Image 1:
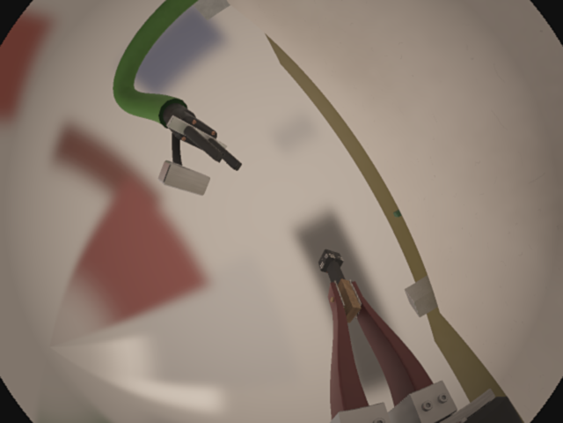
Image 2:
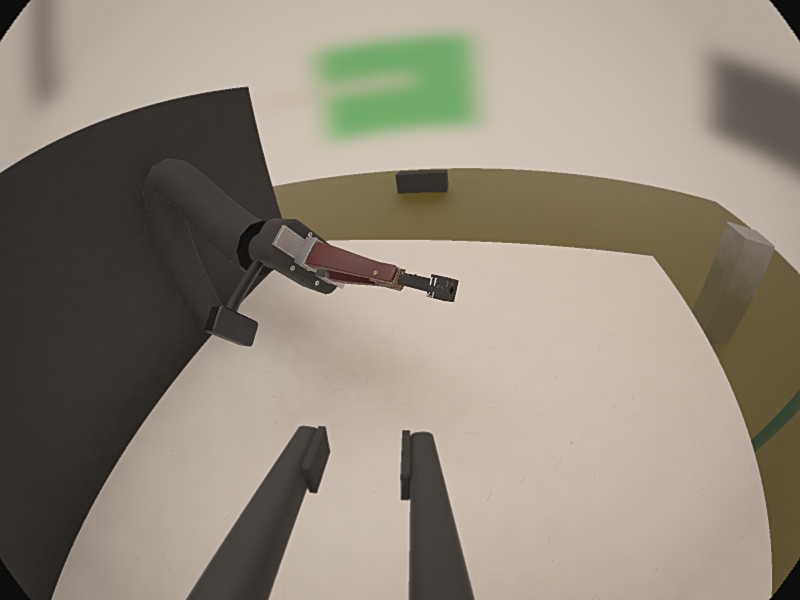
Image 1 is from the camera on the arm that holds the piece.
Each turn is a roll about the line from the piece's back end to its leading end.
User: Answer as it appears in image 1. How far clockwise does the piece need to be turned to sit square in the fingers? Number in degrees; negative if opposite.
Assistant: -19
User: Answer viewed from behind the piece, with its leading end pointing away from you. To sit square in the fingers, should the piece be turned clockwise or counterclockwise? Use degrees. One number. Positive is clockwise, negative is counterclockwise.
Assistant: -19
